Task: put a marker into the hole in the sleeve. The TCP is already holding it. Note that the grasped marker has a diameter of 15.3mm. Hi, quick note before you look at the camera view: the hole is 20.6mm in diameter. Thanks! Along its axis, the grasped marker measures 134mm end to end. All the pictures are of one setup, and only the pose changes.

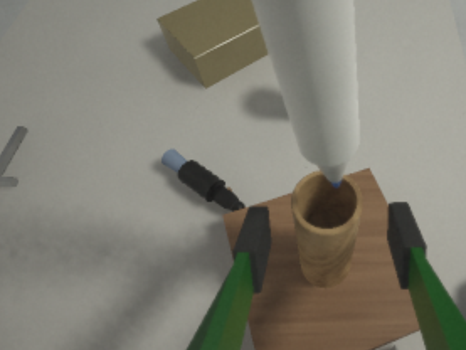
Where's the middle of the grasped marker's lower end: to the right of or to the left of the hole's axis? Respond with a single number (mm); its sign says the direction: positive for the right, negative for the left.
3
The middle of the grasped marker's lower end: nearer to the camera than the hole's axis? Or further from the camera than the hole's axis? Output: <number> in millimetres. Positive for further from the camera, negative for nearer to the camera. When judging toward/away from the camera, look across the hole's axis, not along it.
-1
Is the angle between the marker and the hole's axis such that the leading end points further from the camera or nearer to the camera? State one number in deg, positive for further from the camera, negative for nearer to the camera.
3
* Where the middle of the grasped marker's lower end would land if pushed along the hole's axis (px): (335, 203)

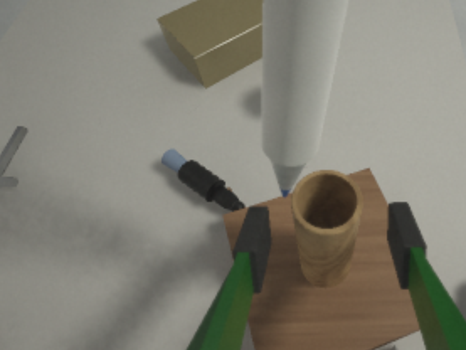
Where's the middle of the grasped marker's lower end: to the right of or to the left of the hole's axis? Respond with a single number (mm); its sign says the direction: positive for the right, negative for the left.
-14
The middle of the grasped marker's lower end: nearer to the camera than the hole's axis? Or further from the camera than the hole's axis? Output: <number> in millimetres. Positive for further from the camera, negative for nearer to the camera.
0
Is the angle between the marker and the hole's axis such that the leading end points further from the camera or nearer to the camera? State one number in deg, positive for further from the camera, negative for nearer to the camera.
-4
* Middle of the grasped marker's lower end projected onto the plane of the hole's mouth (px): (286, 203)
